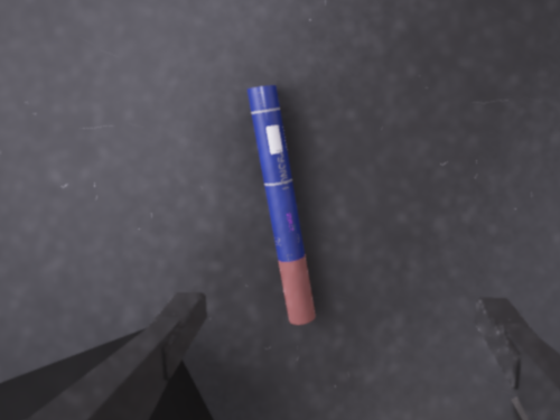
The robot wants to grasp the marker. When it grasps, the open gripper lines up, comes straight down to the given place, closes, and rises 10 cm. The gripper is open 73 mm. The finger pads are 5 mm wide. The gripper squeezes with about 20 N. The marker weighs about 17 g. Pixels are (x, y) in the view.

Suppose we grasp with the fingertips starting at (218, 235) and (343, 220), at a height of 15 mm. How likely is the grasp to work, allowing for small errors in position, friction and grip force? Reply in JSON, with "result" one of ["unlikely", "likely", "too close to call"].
{"result": "unlikely"}
